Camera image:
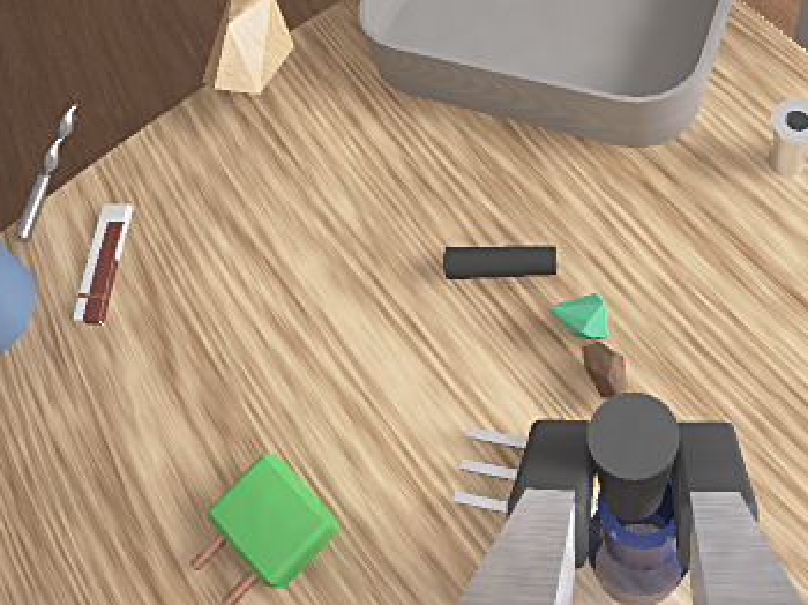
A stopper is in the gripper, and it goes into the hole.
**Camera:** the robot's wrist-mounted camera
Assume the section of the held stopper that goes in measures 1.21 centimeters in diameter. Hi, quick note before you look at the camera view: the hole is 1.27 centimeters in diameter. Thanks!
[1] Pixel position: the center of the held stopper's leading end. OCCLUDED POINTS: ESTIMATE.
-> (632, 491)
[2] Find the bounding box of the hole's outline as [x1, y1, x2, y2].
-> [612, 472, 676, 534]
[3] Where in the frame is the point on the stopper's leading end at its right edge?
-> (662, 491)
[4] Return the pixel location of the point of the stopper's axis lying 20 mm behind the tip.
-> (632, 469)
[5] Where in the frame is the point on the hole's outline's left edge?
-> (612, 502)
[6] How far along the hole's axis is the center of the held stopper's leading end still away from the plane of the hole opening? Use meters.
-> Hard to tell from nearly end-on: roughly 0.0000 to 0.0130 m. A look from the side would settle it.
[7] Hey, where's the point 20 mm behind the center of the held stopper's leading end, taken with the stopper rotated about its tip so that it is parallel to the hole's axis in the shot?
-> (632, 469)
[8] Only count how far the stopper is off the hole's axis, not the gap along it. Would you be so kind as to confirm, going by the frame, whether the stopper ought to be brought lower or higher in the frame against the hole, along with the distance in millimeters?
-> Lower, 0.9 mm
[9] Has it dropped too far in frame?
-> No
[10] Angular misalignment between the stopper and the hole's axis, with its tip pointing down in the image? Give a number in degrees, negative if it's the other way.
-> 0
